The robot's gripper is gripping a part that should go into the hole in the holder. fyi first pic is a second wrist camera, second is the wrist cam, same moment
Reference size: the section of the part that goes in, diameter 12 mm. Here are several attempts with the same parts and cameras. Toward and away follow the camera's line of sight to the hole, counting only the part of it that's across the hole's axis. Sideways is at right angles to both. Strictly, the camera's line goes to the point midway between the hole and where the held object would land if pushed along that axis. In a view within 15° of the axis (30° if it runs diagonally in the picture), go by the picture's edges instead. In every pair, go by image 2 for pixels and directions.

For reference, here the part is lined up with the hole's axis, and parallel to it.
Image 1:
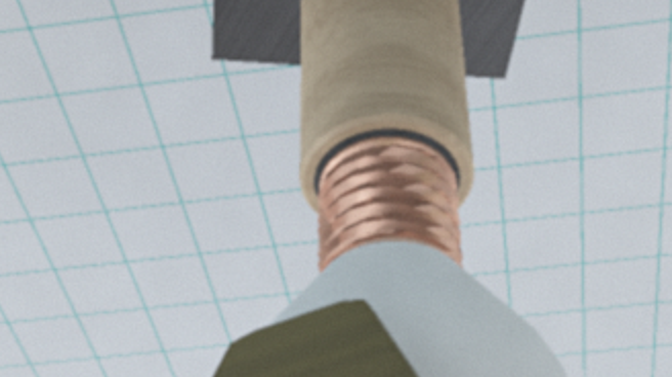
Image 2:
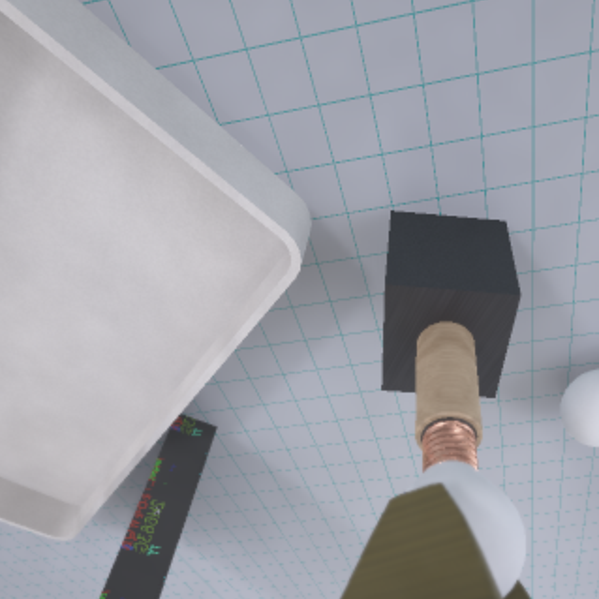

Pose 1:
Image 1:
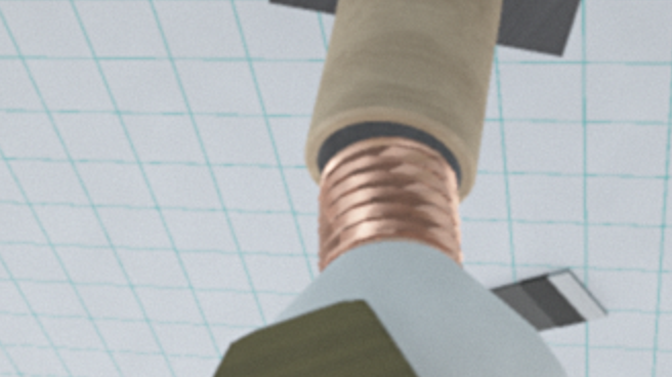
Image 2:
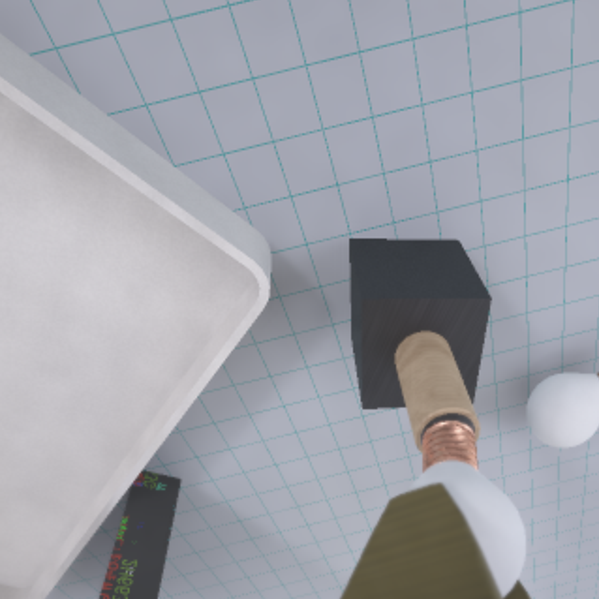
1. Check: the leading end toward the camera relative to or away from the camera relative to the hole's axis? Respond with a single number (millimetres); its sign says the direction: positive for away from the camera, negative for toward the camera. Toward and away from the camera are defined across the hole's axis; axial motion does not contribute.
-0.3
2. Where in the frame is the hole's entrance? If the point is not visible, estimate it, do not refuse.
(448, 435)

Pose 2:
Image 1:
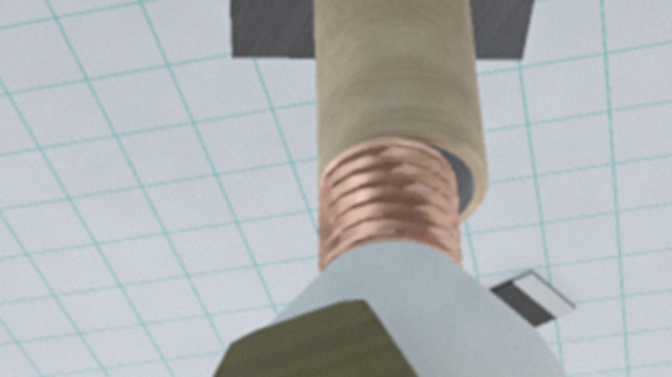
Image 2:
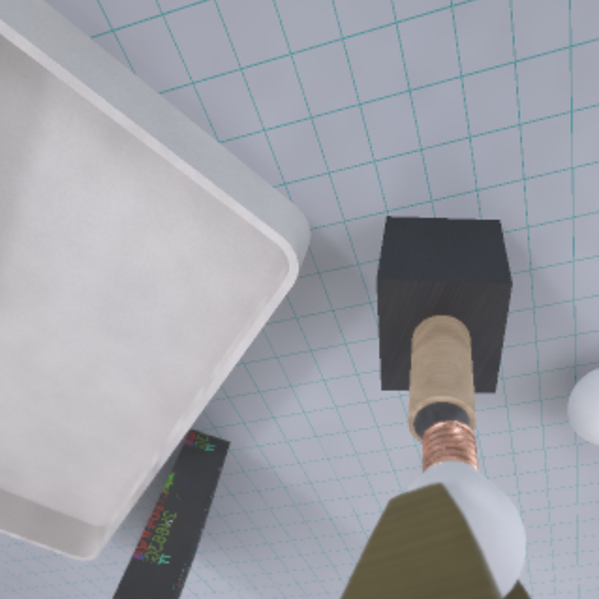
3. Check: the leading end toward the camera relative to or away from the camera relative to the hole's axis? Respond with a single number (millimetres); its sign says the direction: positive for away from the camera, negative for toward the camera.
2.9
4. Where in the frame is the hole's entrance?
(442, 424)

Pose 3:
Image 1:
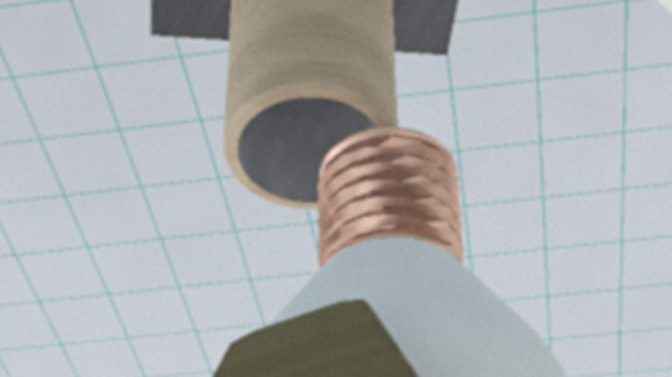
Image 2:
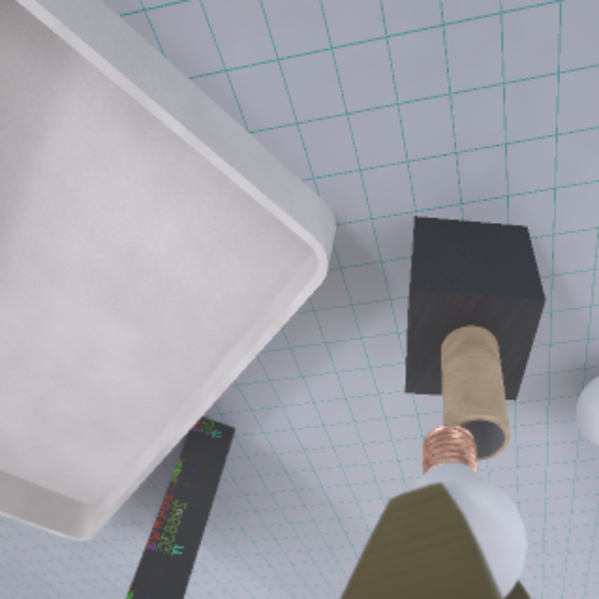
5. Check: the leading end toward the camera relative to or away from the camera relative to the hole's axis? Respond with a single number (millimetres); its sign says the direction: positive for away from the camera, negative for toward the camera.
-1.3
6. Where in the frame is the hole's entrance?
(477, 440)

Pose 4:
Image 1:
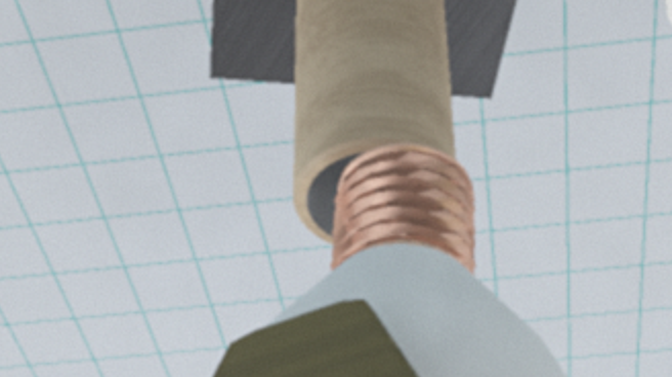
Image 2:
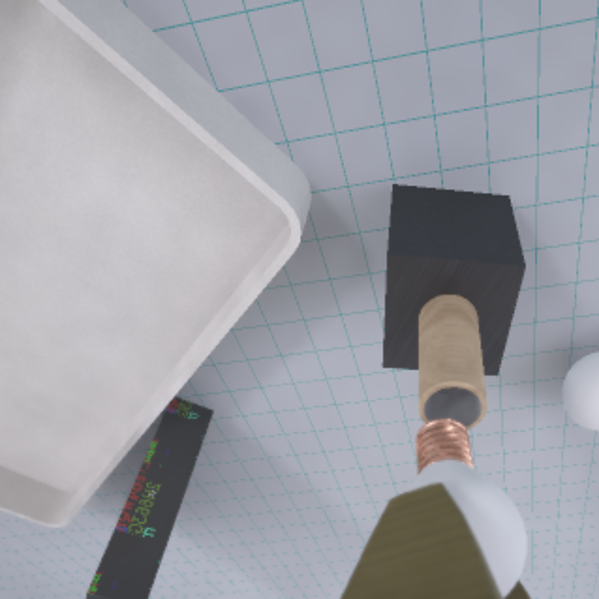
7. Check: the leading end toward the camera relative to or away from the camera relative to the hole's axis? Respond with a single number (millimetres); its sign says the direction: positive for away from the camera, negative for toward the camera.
4.8
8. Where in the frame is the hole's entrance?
(452, 409)

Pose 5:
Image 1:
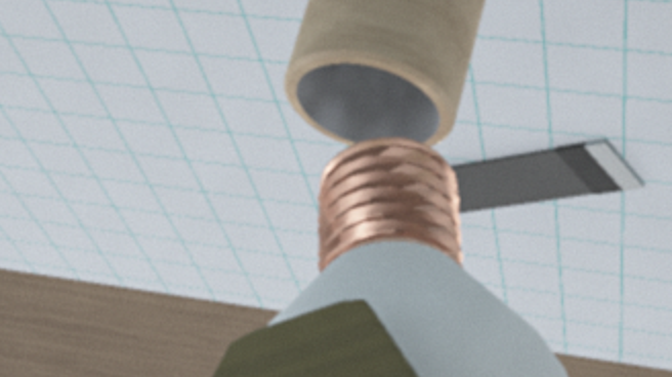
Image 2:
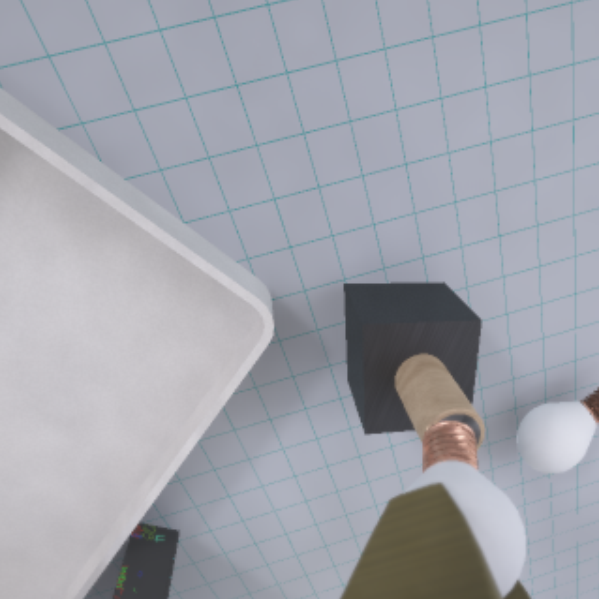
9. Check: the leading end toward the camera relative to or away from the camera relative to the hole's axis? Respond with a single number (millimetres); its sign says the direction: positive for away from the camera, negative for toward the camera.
-4.2
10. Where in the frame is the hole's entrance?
(455, 437)
